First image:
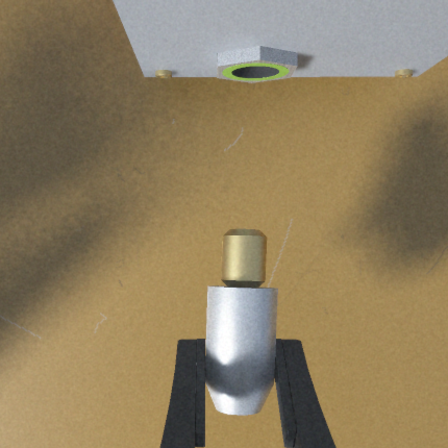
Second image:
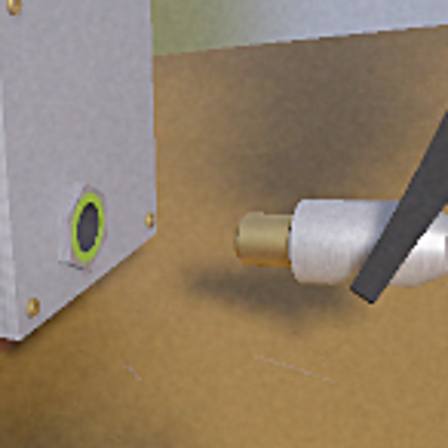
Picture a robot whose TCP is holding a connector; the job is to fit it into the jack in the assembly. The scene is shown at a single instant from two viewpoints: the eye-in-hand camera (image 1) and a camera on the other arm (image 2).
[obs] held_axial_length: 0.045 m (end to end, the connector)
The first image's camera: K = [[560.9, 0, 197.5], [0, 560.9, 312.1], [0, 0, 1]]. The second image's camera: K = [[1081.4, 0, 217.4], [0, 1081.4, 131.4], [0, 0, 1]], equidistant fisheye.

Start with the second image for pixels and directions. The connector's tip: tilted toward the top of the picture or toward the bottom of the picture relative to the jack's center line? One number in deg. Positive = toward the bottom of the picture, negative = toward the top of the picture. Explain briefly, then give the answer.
Tip at (240, 239)
30 mm back along its center line: (378, 243)
If it were straight, that would be at (379, 254)
The difference has a component of 10.5 px toward the top of the picture
At about 4.93 px/mm, that's 10.5 / 4.93 = 2.1 mm
Its back end leans asin(2.1 / 30) = 4° that way, so its tip points toward the bottom of the picture
Final answer: +4
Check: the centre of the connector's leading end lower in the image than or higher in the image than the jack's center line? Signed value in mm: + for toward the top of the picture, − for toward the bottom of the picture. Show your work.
Tip at (240, 239), jack at (88, 227)
Gap along the axis ≈ 37.3 mm
Pushed straight in, it lands at (83, 221)
Its miss has a component of 5.7 px toward the top of the picture
Scale that way ≈ 4.44 px/mm
Offset = 5.7 / 4.44 = 1.3 mm
Final answer: +1.3
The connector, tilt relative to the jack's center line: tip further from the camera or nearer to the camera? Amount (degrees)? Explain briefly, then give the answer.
If it were straight, the connector would be seen about 72° from end-on
It's seen about 68° from end-on
Its back end leans 72 - 68 = 4° nearer to the camera, so its tip points further from the camera
Final answer: Further, 4°
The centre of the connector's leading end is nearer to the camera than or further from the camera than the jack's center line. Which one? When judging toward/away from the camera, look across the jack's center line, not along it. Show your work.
The second image: tip at (240, 239), jack at (88, 227)
The first image: tip at (244, 230), jack at (255, 72)
Let g be the gap along the axis, d the offset away from the second image's camera, and s the offset downward in the second image
s ≈ -1.3 mm
In the second image it looks 32.2 mm out along the axis: 0.9 g + 0.44 d = 32.2
In the first image it looks -1.9 mm across the axis (right is positive): 0.9 d - 0.44 s = -1.9
Solving: g = 37.1 mm, d = -2.7 mm
Final answer: Nearer
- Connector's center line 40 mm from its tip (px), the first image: (238, 390)
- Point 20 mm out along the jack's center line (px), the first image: (254, 158)
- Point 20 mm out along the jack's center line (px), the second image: (169, 237)
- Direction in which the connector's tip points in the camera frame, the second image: [-0.92, 0.01, 0.39]
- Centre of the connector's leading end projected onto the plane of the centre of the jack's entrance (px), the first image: (247, 69)
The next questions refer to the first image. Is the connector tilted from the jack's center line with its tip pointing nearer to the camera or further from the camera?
Further
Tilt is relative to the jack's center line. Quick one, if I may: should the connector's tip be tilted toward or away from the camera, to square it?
Toward
